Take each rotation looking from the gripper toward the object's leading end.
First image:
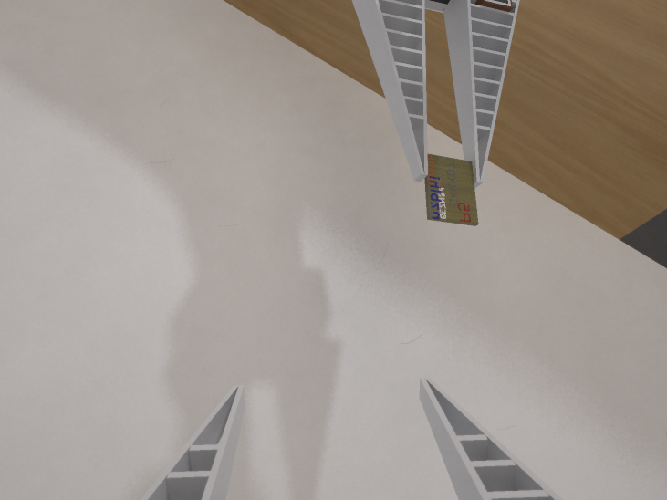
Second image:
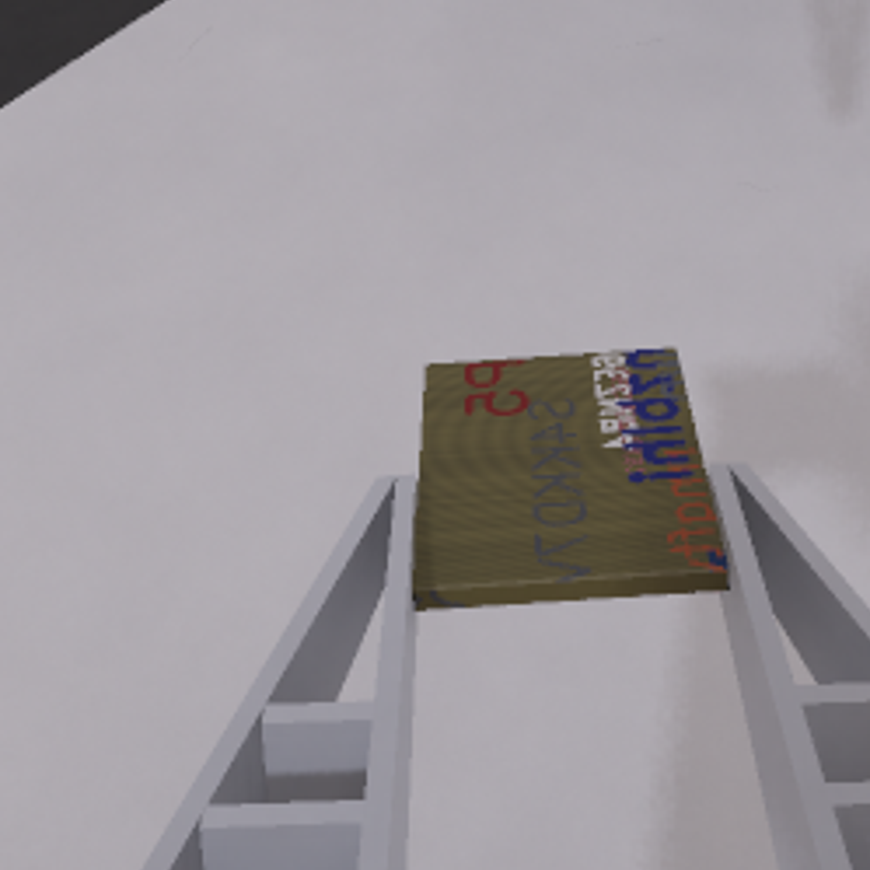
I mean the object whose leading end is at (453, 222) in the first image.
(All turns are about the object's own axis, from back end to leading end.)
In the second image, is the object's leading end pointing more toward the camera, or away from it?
Away
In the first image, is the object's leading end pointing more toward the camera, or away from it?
Toward
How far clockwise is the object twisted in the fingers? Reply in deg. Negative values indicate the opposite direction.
-2
